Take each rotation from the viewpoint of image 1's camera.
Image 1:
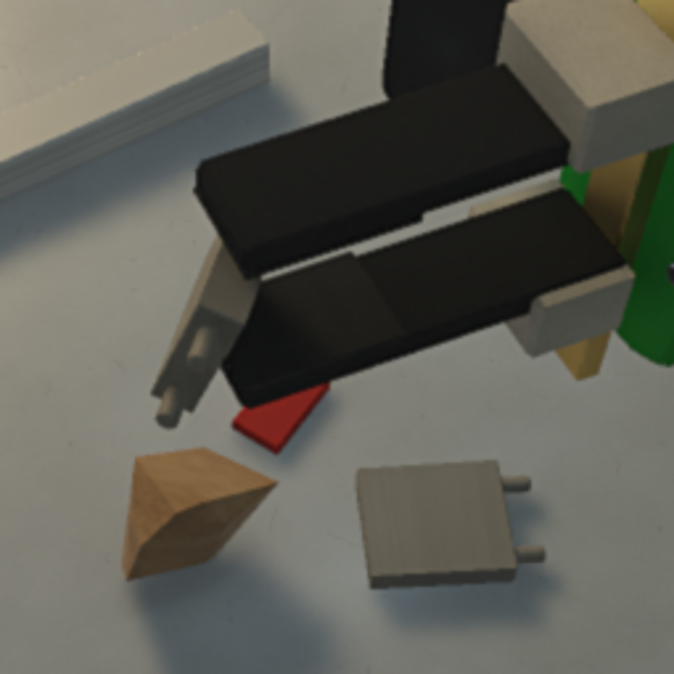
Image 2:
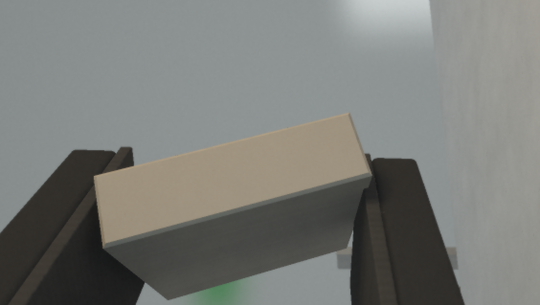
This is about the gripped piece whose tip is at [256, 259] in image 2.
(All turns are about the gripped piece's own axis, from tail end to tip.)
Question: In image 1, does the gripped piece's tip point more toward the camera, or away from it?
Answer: Toward
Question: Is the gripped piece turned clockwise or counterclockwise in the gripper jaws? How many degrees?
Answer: Clockwise, 18 degrees
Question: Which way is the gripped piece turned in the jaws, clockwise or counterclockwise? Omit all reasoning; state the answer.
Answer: Clockwise
